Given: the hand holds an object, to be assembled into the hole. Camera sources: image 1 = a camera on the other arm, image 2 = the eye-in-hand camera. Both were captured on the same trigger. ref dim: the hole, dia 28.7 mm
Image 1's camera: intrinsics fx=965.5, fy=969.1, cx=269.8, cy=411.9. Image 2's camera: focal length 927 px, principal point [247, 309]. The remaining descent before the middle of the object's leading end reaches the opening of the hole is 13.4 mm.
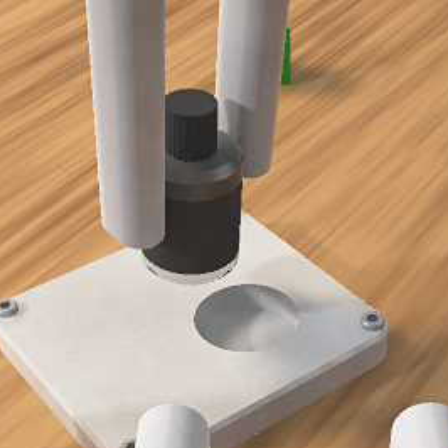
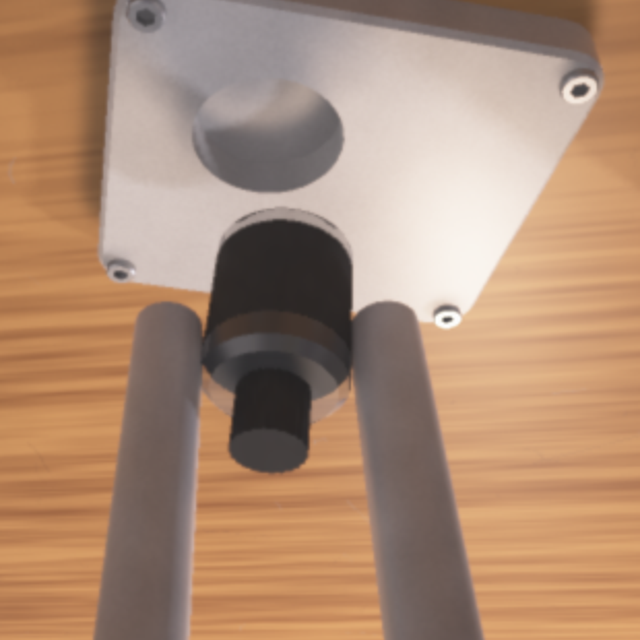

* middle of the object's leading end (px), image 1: [190, 259]
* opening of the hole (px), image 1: [246, 316]
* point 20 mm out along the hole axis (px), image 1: [243, 256]
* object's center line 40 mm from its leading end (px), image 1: [190, 124]
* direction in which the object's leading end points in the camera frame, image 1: [-0.06, 0.69, 0.72]
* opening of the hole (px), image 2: [267, 139]
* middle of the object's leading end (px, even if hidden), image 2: [285, 251]
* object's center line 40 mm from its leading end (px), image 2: [270, 422]
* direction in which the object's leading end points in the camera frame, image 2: [0.09, -0.74, 0.66]
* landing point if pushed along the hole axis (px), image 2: [286, 201]
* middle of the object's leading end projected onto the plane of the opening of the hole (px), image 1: [194, 298]
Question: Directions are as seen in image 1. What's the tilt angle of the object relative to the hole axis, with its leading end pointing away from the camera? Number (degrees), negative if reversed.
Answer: 1
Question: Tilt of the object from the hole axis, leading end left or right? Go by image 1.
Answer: left
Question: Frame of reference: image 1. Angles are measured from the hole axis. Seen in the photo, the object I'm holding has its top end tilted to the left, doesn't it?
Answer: No
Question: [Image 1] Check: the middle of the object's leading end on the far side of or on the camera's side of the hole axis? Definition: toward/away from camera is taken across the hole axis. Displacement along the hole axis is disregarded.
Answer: far side
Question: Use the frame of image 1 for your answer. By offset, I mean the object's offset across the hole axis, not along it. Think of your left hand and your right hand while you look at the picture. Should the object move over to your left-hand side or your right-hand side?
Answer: It should move over to the right-hand side.
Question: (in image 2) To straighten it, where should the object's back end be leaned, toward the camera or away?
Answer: It should be leaned away from the camera.
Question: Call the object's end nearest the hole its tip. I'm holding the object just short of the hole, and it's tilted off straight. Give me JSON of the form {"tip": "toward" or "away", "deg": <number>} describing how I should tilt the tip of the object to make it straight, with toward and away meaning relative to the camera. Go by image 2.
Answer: {"tip": "toward", "deg": 4}
